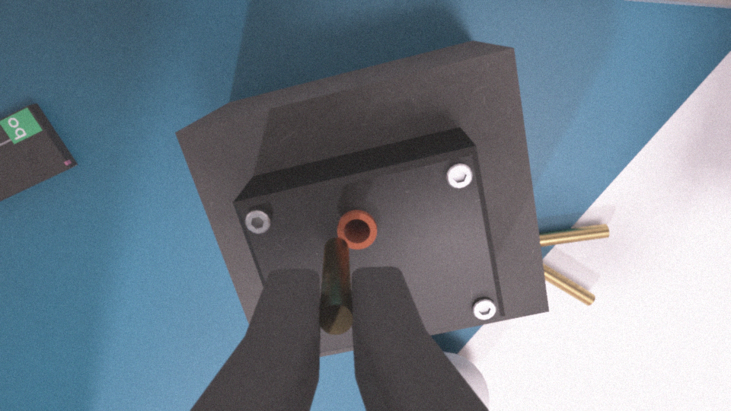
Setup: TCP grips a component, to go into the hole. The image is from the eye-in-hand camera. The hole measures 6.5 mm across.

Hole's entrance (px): (357,231)
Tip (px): (336,248)
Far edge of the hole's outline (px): (355,243)
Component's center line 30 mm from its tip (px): (335,308)
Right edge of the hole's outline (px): (370,232)
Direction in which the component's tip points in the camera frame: [-0.05, -0.28, 0.96]
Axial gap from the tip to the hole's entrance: 0.0035 m
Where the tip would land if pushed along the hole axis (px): (337,242)

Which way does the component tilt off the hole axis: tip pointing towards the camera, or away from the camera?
Away

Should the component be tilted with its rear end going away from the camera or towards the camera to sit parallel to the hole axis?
Away

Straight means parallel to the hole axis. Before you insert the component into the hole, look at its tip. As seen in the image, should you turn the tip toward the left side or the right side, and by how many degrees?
The right side, 3 degrees

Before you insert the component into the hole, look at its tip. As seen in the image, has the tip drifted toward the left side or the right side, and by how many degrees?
The left side, 3 degrees

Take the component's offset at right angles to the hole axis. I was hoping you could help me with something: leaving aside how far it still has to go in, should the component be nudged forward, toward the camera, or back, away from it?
forward

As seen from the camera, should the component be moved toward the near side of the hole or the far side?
near
